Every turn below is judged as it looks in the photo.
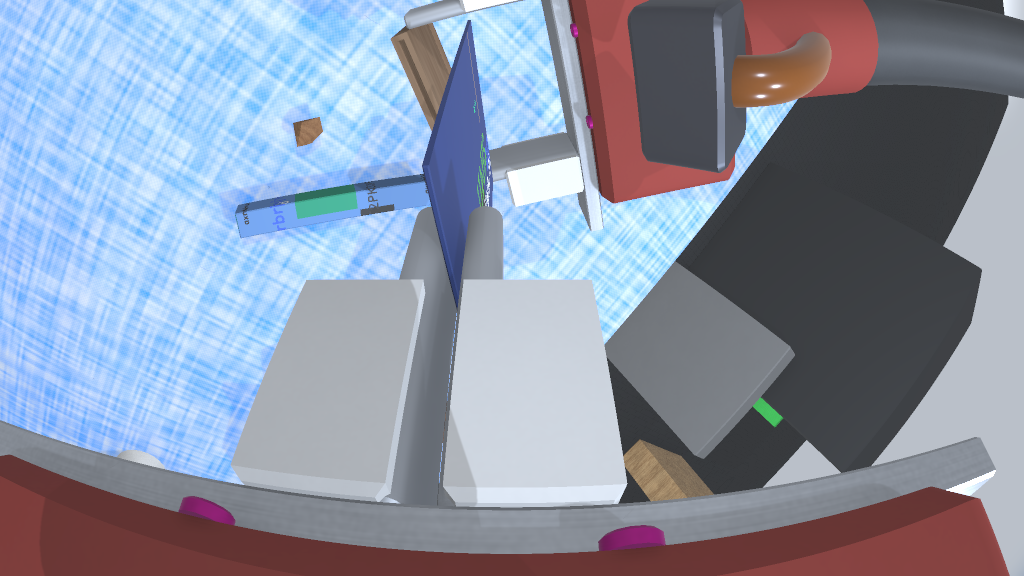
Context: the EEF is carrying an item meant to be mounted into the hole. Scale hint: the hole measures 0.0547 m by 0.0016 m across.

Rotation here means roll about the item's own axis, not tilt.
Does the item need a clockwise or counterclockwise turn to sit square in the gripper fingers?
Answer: Clockwise
